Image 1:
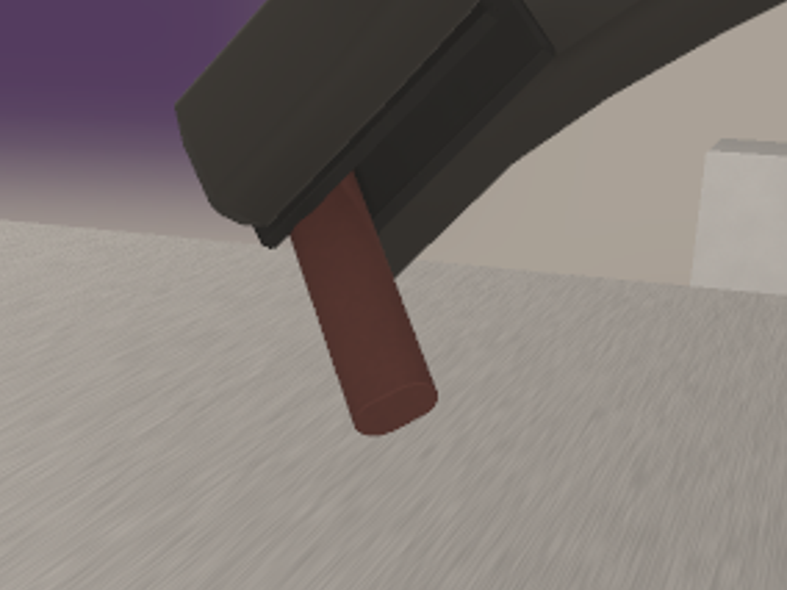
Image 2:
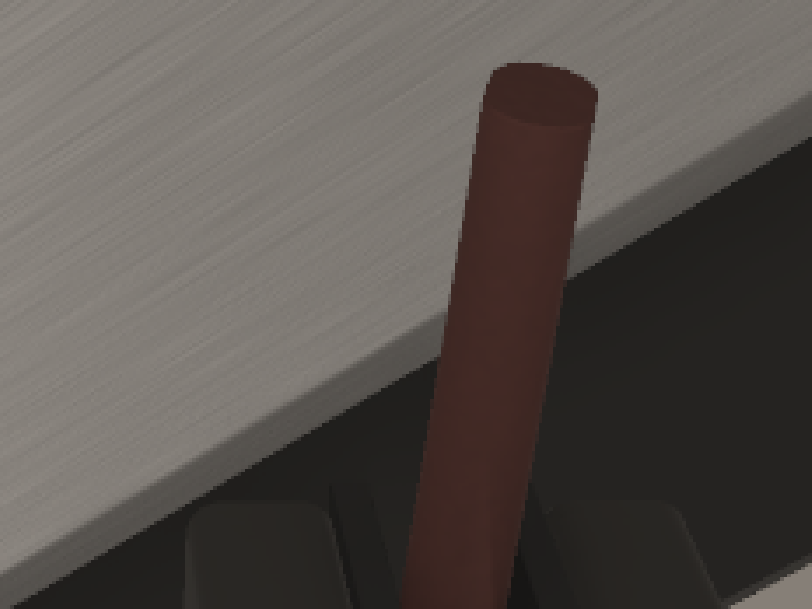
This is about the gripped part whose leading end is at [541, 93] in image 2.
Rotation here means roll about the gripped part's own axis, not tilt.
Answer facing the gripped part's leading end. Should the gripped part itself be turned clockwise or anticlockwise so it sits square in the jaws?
Anticlockwise

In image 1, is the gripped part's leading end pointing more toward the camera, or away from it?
Toward

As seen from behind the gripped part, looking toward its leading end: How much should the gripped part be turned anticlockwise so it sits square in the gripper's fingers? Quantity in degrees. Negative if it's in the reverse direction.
-20
